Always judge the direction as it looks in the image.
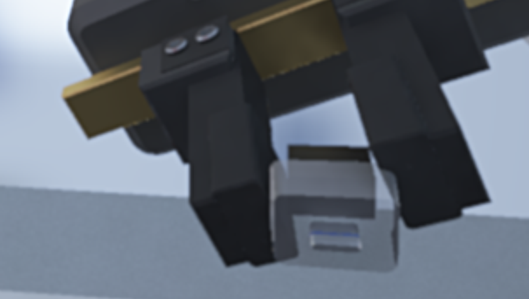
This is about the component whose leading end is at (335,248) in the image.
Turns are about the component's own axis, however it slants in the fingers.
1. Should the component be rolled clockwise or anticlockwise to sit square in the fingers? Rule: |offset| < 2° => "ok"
Anticlockwise
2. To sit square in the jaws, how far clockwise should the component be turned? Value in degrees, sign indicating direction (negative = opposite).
-21
